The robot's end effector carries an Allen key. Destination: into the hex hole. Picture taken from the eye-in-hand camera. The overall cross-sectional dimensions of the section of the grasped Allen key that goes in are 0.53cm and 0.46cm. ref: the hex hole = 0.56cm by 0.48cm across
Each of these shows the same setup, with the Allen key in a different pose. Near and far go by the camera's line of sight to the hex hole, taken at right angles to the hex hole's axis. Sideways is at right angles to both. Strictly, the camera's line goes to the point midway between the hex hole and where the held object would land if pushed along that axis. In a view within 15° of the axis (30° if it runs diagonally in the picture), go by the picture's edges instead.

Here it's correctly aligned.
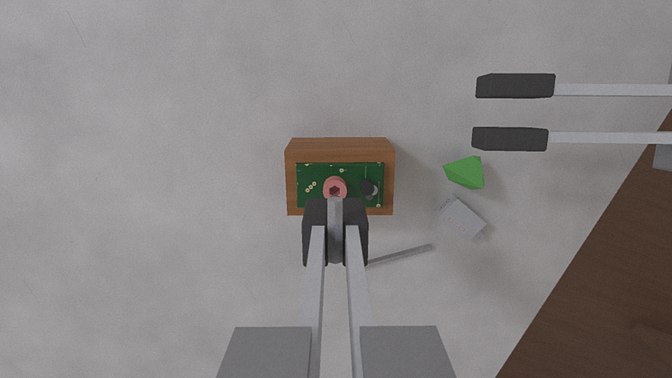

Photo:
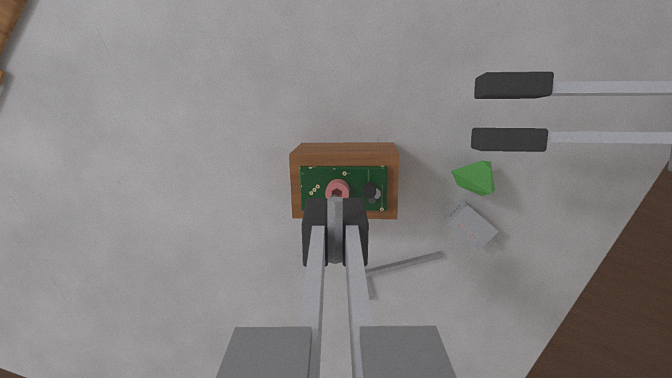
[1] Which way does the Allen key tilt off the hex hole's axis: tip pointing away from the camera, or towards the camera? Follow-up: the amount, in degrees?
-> towards, 0.8°

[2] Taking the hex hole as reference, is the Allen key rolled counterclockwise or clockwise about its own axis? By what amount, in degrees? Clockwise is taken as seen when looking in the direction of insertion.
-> clockwise, 0.8°

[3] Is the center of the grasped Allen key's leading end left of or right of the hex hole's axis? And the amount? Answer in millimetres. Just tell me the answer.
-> left, 0.3 mm

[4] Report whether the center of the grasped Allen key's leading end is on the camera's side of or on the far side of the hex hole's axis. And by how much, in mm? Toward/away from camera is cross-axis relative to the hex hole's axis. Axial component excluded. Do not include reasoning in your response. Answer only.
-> camera's side, 1.2 mm

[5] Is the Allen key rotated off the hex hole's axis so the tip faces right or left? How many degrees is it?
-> left, 5.1°

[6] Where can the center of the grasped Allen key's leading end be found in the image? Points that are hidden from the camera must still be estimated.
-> [334, 199]

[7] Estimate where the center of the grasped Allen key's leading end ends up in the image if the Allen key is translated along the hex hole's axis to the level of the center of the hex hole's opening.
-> [336, 191]

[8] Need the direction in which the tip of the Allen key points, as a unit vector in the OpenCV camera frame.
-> [0.00, -0.30, 0.95]

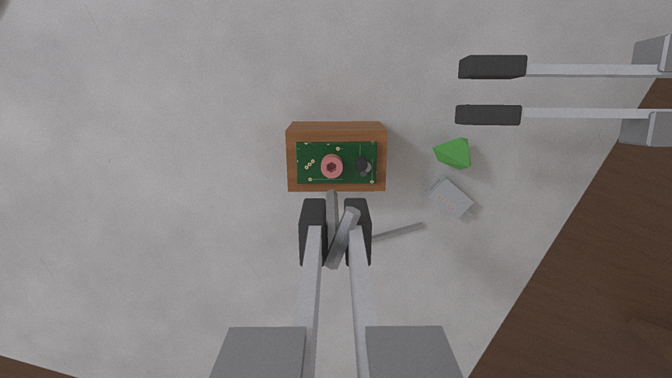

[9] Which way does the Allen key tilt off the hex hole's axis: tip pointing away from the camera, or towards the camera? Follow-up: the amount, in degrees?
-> towards, 5.1°

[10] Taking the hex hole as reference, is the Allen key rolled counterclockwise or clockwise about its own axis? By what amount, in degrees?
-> clockwise, 19.9°

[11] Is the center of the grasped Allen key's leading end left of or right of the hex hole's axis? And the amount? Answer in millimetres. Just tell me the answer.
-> right, 0.2 mm

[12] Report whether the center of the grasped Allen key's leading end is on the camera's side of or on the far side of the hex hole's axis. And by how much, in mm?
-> far side, 4.4 mm

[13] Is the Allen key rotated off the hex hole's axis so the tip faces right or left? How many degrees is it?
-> left, 1.2°

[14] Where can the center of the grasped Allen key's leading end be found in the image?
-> [331, 194]

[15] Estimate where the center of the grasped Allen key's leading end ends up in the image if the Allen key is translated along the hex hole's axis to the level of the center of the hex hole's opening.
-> [331, 175]

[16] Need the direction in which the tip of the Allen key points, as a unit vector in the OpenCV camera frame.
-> [-0.02, -0.39, 0.92]

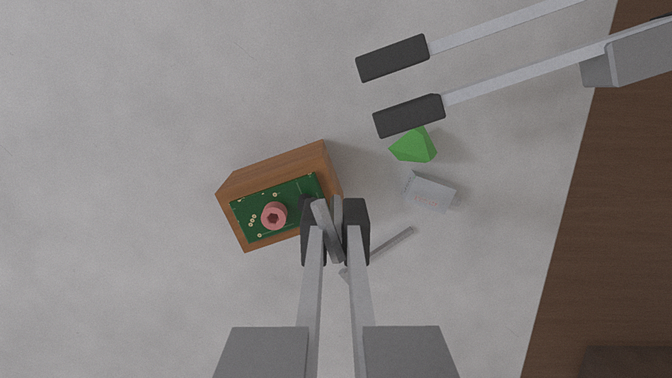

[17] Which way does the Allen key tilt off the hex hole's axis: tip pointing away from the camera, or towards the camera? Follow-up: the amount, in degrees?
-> away, 1.6°

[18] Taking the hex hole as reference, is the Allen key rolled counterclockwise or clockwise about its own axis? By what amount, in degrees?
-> clockwise, 1.1°

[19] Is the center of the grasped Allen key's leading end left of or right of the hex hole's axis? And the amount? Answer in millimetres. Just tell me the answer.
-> right, 26.7 mm

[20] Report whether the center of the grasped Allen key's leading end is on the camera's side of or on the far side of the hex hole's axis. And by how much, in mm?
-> camera's side, 14.1 mm

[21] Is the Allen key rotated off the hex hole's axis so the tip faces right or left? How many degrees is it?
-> right, 1.3°

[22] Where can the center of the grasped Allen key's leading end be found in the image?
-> [335, 199]

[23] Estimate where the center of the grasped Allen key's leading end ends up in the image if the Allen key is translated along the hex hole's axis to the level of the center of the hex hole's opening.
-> [335, 198]

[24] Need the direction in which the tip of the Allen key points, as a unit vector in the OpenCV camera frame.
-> [0.00, -0.30, 0.95]

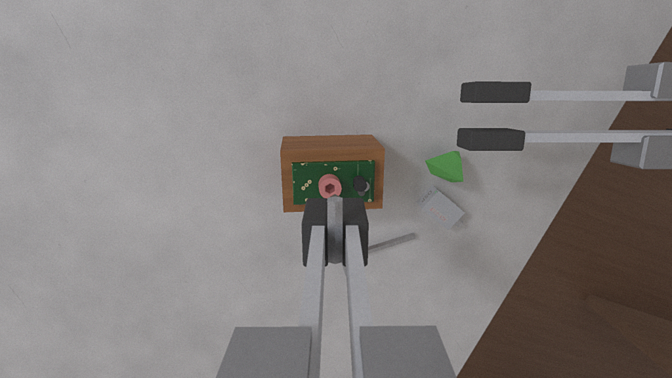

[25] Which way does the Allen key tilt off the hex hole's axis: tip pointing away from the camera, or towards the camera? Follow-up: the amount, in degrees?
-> away, 3.0°

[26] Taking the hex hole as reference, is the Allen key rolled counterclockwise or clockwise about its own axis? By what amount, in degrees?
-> 0.0°

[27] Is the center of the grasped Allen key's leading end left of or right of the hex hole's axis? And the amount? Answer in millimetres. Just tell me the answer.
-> right, 1.0 mm

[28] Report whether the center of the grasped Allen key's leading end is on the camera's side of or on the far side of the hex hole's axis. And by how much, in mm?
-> camera's side, 3.0 mm

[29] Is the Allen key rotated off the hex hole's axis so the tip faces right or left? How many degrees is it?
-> right, 4.6°

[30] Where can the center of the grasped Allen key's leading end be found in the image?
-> [334, 199]

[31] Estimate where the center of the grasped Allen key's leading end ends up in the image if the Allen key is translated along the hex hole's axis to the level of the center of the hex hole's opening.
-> [330, 183]

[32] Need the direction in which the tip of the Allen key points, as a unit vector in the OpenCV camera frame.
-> [0.00, -0.30, 0.95]

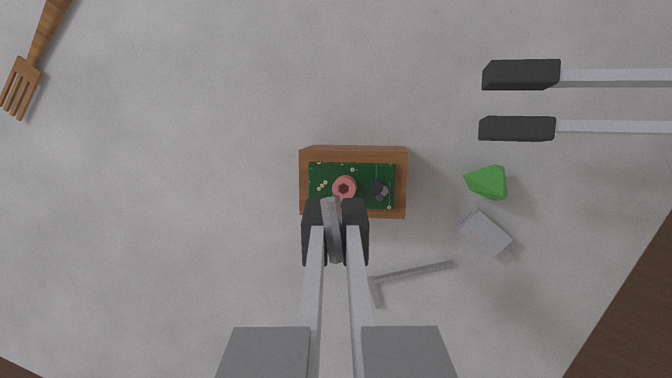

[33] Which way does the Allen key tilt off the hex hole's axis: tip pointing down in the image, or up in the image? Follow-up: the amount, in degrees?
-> up, 6.8°

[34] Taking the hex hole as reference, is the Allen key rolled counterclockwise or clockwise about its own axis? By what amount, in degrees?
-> counterclockwise, 7.2°

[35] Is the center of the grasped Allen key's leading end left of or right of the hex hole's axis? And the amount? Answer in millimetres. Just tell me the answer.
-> left, 2.3 mm

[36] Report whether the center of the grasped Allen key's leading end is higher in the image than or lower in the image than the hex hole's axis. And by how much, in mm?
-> lower, 2.2 mm

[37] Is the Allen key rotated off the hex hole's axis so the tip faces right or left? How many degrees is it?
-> left, 8.5°

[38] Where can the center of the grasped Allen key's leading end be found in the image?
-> [335, 199]

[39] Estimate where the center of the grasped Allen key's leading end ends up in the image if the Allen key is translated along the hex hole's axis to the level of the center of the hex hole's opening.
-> [339, 193]

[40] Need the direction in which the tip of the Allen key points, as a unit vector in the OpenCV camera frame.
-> [0.00, -0.30, 0.95]

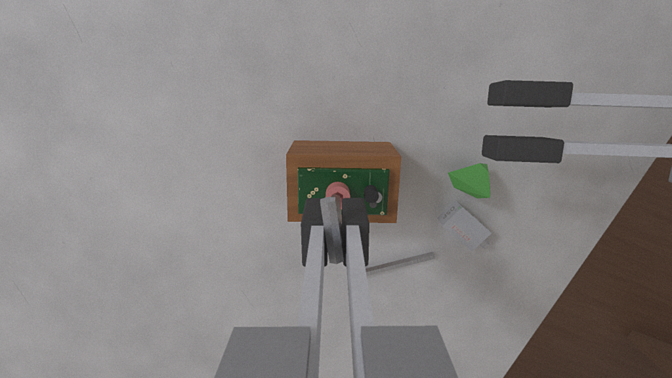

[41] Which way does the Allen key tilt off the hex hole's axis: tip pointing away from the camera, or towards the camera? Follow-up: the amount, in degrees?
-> 0.0°

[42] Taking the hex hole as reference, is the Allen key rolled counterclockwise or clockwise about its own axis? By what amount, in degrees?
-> counterclockwise, 8.6°

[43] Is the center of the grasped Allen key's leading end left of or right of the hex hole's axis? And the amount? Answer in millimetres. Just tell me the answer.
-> left, 1.2 mm

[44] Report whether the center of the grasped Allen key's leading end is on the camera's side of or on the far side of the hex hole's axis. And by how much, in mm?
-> camera's side, 1.0 mm

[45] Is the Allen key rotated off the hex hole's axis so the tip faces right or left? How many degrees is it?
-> 0.0°

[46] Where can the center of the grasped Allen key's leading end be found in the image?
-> [335, 199]

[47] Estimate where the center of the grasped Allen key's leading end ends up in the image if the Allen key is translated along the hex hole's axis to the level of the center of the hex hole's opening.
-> [335, 196]

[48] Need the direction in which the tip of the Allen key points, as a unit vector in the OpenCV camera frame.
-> [0.00, -0.30, 0.95]

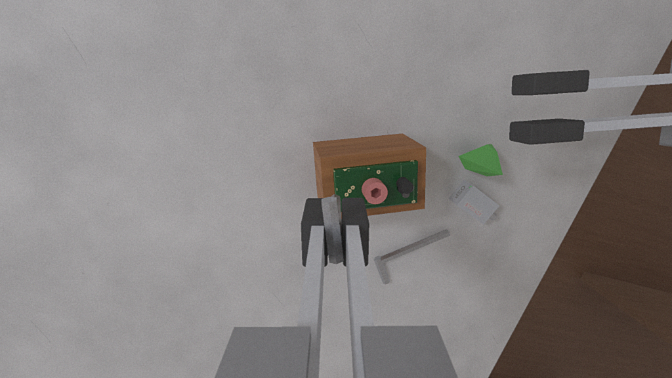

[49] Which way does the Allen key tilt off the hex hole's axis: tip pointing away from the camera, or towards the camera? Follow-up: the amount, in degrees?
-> away, 6.0°

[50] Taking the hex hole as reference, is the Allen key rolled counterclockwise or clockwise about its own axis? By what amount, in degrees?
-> counterclockwise, 2.6°

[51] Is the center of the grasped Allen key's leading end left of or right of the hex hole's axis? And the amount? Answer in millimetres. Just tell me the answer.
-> left, 17.9 mm

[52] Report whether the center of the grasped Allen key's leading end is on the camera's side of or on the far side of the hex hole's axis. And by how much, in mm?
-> camera's side, 13.8 mm

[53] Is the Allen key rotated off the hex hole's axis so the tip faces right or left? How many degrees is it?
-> right, 6.7°

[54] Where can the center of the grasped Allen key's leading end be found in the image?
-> [335, 199]

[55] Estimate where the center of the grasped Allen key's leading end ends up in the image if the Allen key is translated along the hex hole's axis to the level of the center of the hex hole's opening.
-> [331, 190]

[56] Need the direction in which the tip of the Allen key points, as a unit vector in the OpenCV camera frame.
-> [0.00, -0.30, 0.95]
